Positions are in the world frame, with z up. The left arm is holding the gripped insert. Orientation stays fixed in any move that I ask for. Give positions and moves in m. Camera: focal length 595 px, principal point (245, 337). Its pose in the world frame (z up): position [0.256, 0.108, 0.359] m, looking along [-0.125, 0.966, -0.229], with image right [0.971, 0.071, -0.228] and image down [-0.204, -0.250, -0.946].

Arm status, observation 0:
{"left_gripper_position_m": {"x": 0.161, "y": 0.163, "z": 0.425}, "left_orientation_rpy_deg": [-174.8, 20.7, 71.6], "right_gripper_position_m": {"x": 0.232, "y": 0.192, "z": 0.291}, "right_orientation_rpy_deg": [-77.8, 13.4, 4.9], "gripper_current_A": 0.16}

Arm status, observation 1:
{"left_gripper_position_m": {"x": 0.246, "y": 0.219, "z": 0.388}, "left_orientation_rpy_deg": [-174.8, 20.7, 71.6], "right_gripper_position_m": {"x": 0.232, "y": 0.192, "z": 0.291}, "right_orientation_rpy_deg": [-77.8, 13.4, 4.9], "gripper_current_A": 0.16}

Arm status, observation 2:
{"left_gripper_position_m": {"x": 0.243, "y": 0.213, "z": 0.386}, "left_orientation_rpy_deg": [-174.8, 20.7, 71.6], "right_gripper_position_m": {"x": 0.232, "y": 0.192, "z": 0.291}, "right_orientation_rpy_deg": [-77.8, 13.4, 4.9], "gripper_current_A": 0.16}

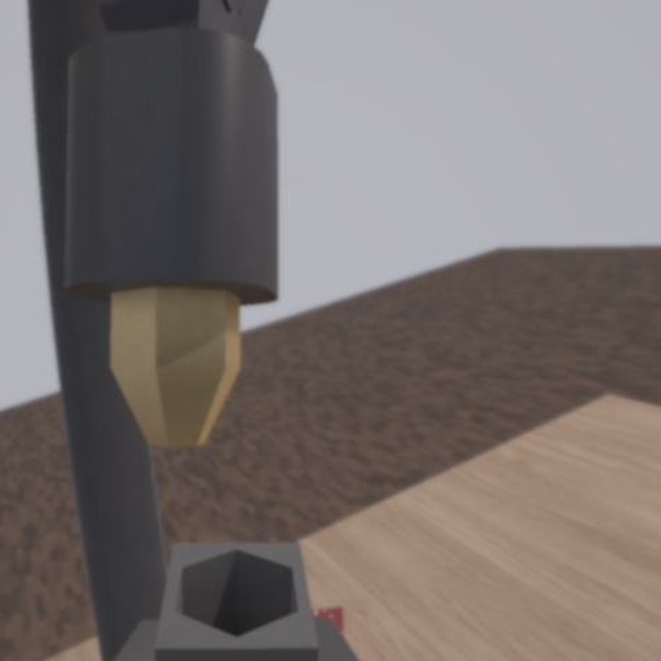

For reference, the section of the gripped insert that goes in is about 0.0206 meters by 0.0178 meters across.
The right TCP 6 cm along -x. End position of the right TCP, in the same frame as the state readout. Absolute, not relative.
{"x": 0.172, "y": 0.192, "z": 0.291}
